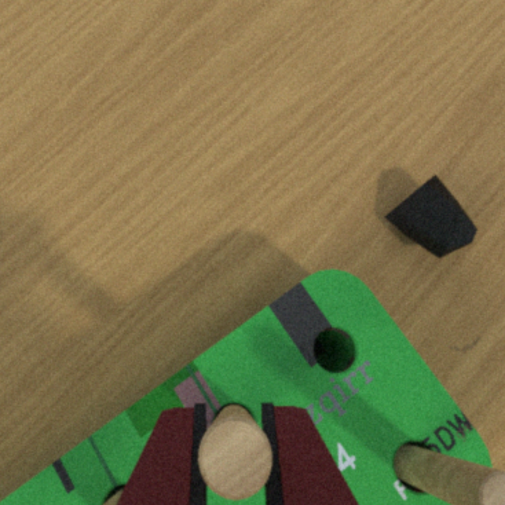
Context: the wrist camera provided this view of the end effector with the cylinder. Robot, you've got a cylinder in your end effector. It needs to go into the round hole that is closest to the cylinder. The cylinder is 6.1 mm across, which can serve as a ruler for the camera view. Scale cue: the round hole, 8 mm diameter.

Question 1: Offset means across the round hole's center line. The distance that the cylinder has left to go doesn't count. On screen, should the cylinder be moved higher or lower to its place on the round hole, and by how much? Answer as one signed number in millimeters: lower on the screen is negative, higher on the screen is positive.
-0.6 mm
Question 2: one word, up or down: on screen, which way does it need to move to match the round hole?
down
